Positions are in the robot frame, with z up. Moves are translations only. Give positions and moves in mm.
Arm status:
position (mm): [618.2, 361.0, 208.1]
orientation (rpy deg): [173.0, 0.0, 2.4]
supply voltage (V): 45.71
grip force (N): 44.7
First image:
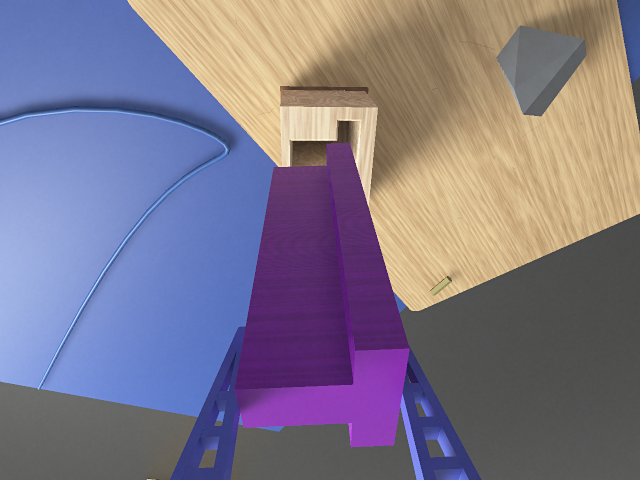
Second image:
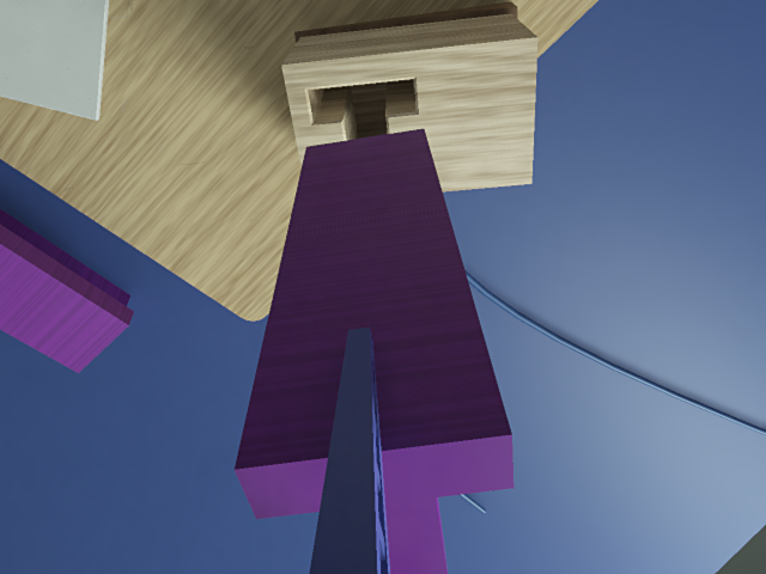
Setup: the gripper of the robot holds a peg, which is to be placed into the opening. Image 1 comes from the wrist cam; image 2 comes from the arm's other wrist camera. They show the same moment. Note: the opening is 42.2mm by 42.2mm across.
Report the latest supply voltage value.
45.71 V
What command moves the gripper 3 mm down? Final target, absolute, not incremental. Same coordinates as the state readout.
[618.2, 361.0, 205.1]
